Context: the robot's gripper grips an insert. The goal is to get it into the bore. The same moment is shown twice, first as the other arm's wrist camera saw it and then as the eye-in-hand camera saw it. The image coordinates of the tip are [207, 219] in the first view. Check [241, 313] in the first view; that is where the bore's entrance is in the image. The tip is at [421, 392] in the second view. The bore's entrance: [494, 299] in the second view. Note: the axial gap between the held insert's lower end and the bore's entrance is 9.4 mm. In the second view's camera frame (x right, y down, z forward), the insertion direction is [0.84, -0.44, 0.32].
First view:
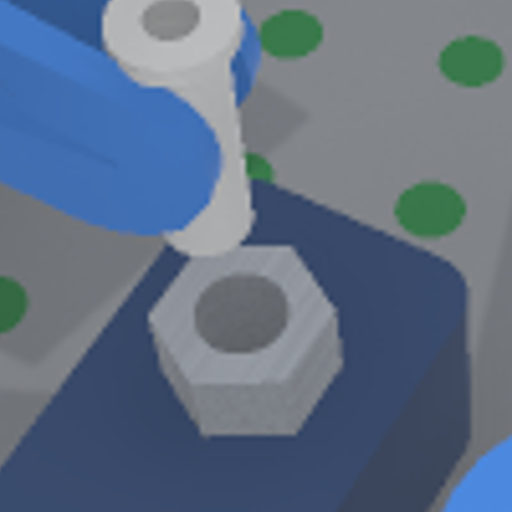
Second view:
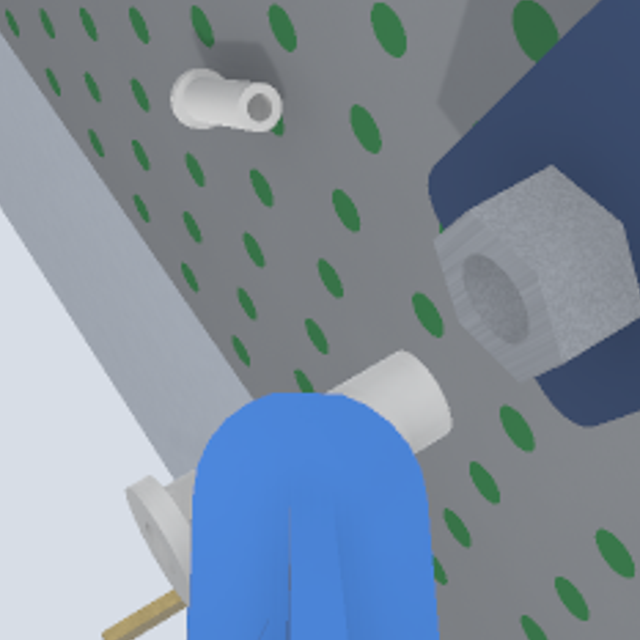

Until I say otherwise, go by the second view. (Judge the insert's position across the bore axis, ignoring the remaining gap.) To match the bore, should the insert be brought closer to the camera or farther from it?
Closer
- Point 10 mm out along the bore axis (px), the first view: [228, 249]
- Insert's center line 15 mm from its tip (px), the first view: [186, 109]
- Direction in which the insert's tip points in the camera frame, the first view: [0.00, 0.59, 0.81]
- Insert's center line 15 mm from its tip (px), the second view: [275, 480]
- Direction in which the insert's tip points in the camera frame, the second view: [0.84, -0.45, 0.30]
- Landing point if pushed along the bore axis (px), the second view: [507, 342]
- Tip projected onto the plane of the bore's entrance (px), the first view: [219, 279]
